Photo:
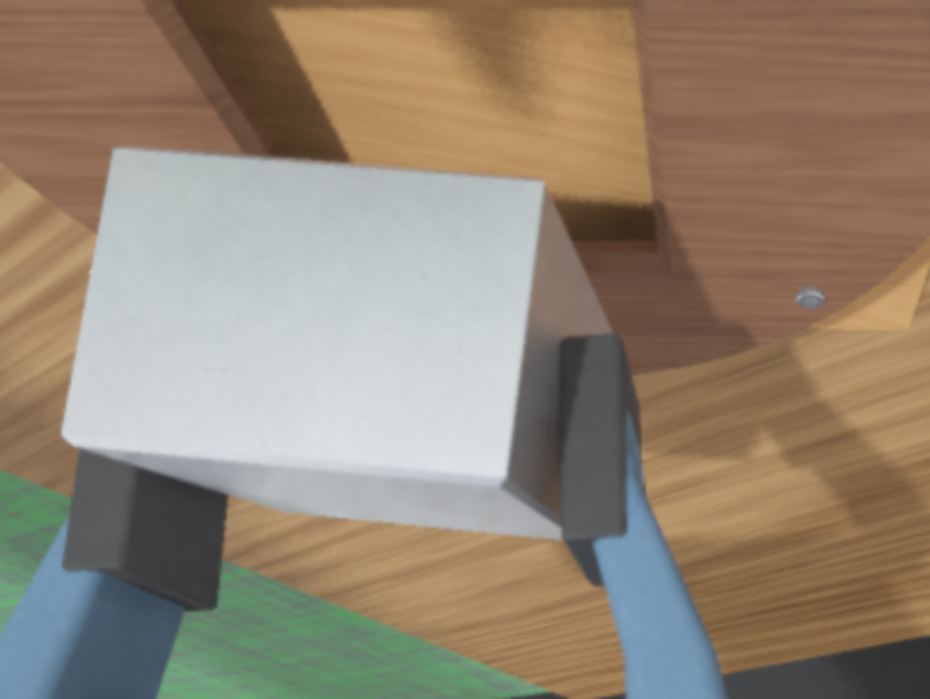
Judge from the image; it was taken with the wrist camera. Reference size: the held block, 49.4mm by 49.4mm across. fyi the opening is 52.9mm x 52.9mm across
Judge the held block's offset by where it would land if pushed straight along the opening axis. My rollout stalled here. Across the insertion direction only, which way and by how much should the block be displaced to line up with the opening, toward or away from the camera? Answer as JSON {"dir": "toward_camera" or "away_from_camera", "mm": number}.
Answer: {"dir": "toward_camera", "mm": 7.5}
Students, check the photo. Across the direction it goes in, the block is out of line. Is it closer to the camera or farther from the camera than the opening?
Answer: Farther
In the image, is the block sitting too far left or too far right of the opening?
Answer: Left
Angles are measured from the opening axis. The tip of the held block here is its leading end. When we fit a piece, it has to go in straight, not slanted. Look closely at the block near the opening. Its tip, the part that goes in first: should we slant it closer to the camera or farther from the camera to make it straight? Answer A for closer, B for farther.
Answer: B
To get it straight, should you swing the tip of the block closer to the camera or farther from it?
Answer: farther
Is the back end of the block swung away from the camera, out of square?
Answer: Yes
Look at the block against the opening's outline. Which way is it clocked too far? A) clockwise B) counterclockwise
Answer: B
